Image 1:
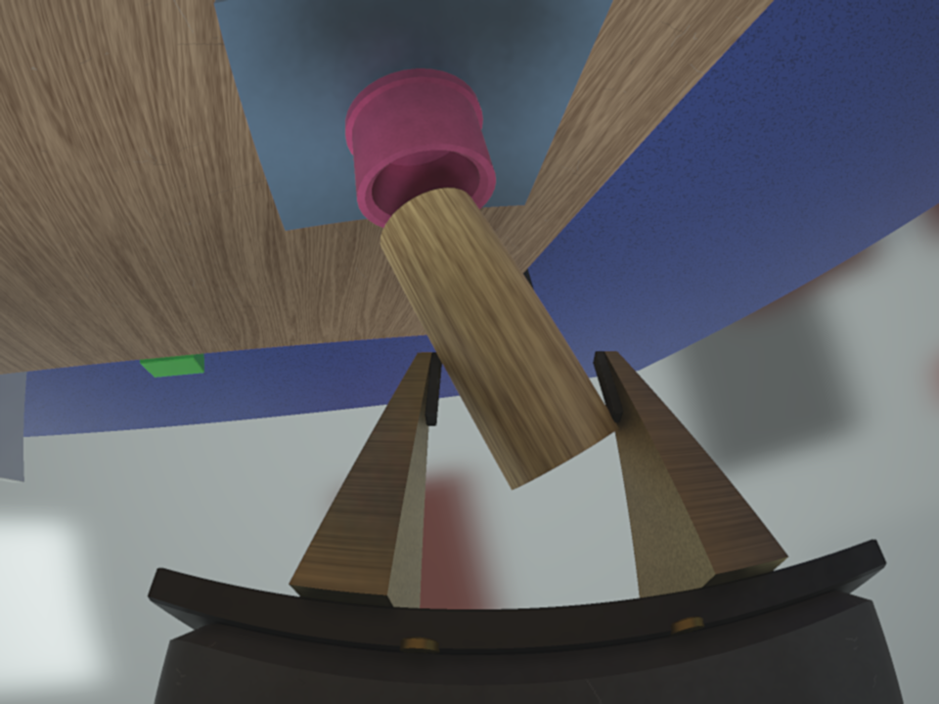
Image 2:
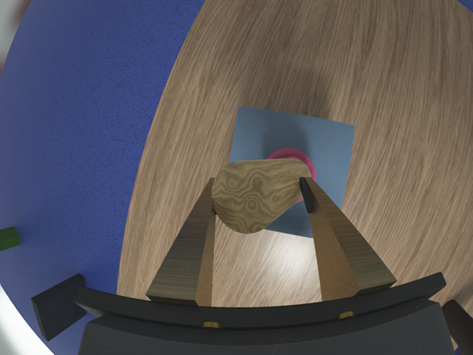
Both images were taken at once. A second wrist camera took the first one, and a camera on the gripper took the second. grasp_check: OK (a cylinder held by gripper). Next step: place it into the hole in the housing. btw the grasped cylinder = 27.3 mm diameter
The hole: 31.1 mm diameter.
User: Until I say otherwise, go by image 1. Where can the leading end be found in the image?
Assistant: [427, 225]

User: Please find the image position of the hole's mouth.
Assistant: [427, 193]

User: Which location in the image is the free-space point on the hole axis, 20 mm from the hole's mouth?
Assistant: [439, 252]

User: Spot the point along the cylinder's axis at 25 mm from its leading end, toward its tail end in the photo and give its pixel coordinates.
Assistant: [472, 299]

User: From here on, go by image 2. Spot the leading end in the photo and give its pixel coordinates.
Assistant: [291, 179]

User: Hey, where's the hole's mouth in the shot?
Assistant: [288, 176]

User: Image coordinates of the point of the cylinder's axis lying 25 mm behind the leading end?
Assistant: [279, 183]

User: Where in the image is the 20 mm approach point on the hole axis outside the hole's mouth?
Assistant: [288, 178]

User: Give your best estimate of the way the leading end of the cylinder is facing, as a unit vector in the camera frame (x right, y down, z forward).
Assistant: [0.48, -0.10, 0.87]

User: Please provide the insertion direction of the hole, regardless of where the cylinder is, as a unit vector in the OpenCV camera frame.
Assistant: [0.21, -0.08, 0.97]

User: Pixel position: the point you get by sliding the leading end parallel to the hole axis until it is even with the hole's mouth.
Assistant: [290, 177]

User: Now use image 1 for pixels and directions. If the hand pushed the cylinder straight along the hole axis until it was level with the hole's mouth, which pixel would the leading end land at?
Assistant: [421, 192]

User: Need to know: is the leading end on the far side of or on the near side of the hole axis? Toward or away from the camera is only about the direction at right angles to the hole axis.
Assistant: Near side

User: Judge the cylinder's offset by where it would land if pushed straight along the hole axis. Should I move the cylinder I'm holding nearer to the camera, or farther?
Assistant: I should move it farther.

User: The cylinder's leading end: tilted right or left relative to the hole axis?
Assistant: Left

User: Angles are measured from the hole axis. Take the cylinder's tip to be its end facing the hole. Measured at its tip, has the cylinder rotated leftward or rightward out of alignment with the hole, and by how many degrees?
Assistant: Leftward, 16.5°

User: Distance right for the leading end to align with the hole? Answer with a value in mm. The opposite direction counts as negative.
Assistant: 2

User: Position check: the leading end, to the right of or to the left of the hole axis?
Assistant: Left

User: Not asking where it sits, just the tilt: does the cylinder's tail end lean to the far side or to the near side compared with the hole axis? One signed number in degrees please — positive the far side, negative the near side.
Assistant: -1.4
